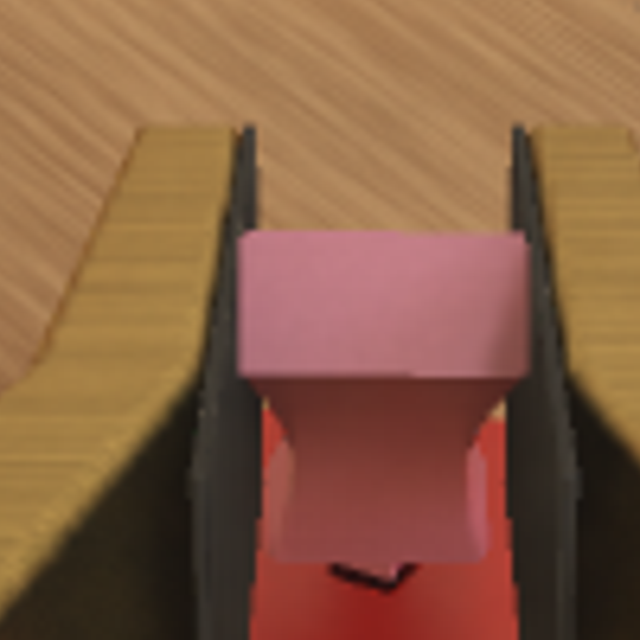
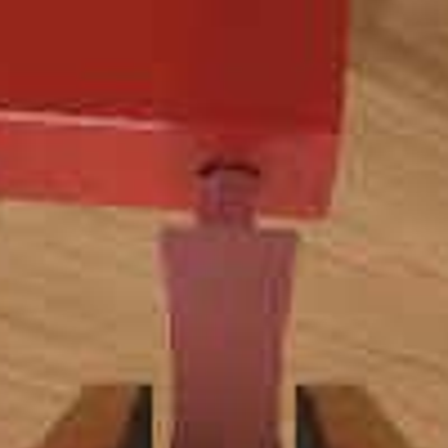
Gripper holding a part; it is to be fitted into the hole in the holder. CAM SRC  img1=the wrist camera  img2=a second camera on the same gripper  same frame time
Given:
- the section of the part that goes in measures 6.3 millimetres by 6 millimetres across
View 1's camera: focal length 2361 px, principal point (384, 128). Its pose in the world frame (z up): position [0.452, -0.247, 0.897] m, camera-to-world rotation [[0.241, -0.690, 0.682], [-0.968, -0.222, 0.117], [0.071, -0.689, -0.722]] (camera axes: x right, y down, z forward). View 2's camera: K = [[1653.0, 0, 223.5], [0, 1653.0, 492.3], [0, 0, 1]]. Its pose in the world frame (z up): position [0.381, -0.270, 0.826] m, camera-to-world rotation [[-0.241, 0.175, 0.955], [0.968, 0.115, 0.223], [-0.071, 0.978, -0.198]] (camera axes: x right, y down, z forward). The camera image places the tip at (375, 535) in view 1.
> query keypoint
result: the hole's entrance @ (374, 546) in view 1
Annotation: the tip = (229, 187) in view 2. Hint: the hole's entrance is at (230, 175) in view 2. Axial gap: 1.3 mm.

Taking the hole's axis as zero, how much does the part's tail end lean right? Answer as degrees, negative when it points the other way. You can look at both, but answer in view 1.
-1
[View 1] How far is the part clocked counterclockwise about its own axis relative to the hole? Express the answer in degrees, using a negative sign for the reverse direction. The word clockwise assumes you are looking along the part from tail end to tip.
1
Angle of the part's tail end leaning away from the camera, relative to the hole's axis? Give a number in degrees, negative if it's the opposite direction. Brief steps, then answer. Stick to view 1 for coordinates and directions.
If it were straight, the part would be seen about 34° from end-on
It's seen about 12° from end-on
Its tail end leans 34 - 12 = 22° closer to the camera, so its tip points farther from the camera
=> -22
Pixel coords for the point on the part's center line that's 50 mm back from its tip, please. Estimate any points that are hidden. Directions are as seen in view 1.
(383, 327)
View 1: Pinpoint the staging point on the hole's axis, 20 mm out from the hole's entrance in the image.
(396, 369)
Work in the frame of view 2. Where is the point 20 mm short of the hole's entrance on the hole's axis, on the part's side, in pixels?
(216, 355)
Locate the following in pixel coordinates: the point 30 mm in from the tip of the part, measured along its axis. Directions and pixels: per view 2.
(226, 413)
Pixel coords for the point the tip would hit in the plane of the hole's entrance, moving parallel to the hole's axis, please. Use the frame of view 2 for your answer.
(230, 175)
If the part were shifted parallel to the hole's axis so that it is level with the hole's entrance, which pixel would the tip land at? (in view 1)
(374, 546)
